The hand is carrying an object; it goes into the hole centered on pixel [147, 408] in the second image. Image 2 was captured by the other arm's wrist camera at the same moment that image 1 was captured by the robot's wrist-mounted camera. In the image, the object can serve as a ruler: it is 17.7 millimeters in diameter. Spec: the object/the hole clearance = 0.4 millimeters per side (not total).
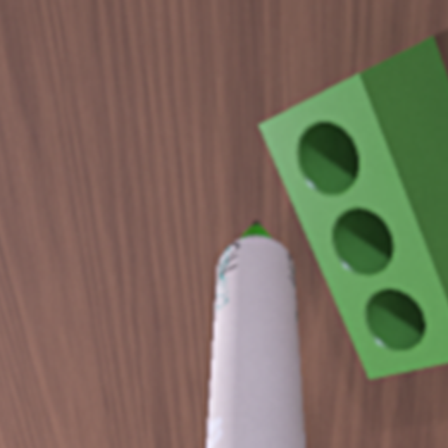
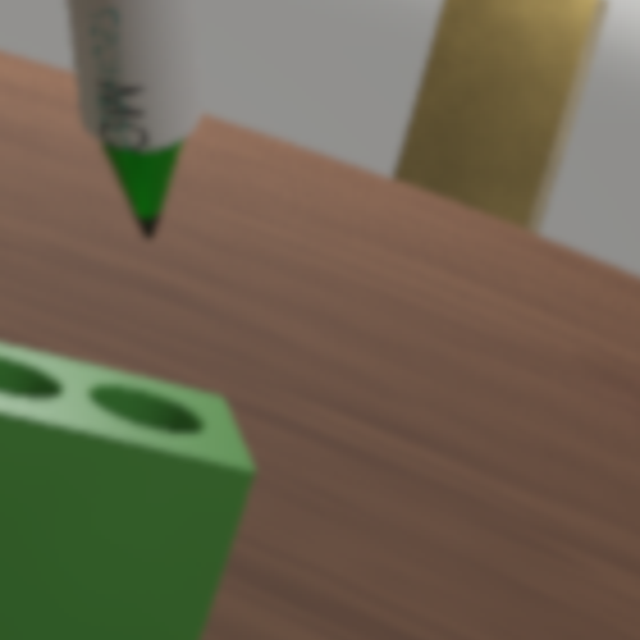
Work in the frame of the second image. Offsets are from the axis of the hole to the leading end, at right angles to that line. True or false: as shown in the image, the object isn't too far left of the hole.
False
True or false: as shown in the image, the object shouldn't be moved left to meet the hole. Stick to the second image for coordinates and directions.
True
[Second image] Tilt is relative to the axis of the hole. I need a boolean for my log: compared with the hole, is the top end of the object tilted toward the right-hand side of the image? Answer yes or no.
no
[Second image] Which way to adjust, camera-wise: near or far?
Near.
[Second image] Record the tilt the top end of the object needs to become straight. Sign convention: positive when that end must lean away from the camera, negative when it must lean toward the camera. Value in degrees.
32°
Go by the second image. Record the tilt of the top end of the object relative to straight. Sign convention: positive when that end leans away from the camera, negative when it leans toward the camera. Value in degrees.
-32°
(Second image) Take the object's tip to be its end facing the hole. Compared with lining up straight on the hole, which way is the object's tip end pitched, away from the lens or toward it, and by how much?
Away from the lens, 32°
